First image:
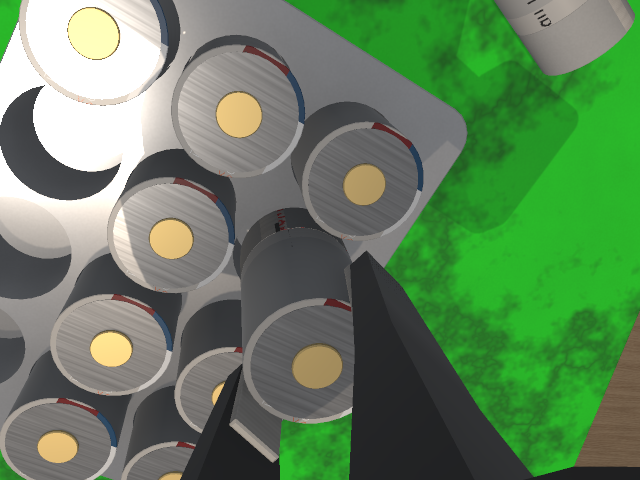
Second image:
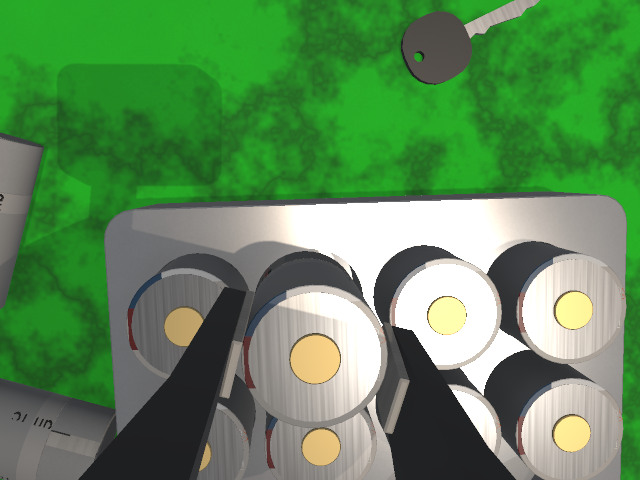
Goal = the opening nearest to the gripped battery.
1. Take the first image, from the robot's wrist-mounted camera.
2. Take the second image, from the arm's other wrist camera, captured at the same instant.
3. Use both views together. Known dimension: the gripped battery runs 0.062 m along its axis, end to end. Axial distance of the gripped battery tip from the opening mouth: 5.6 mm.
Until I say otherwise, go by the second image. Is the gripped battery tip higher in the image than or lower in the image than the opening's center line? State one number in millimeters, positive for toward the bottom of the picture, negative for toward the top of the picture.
-1

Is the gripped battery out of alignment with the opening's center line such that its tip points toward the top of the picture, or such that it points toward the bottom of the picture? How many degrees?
0 deg

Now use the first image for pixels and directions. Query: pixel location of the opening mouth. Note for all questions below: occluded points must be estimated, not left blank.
(285, 254)

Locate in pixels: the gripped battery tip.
(292, 256)

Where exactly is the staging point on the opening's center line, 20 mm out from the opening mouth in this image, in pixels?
(290, 281)

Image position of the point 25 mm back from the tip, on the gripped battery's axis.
(300, 292)

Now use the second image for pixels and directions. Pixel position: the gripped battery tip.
(305, 301)

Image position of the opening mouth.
(312, 299)

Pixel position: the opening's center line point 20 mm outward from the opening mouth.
(315, 313)

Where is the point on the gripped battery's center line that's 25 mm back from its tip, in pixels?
(308, 319)

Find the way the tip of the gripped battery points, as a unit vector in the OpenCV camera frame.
[-0.06, -0.11, 0.99]

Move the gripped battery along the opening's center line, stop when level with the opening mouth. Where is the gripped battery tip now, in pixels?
(305, 298)

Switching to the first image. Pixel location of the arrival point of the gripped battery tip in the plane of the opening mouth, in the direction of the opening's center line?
(291, 249)

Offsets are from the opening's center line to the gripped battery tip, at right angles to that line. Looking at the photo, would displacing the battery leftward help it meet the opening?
Yes

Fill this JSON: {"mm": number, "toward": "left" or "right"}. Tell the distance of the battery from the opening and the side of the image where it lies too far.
{"mm": 2, "toward": "right"}

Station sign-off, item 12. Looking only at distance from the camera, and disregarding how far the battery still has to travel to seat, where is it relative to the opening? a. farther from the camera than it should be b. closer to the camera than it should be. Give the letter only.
b

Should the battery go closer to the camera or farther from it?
Farther
